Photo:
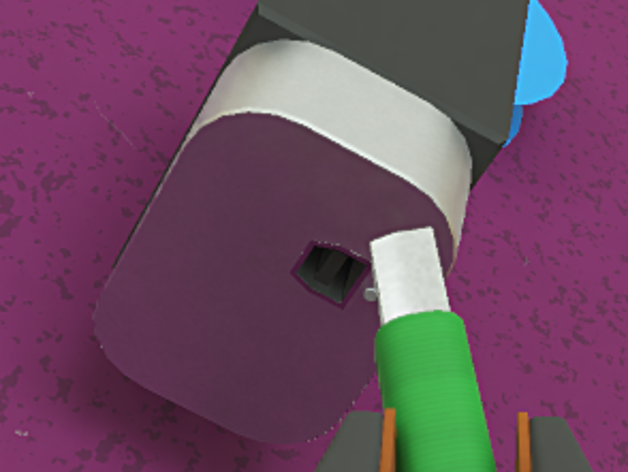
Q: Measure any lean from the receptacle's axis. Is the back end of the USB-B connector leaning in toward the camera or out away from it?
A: away
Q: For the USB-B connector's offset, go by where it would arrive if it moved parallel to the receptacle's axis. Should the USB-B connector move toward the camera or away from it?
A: away
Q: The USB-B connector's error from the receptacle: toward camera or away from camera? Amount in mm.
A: Toward camera, 20 mm.
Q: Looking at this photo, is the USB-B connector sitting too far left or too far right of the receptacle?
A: It's sitting too far right.
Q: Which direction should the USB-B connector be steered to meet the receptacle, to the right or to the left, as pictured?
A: It should be steered to the left.
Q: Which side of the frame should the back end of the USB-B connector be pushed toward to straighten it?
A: Left
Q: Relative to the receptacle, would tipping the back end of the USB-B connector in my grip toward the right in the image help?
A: No
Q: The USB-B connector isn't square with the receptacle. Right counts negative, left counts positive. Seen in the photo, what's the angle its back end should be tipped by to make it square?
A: 22°
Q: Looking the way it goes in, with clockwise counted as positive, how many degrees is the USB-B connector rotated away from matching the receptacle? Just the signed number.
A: -28
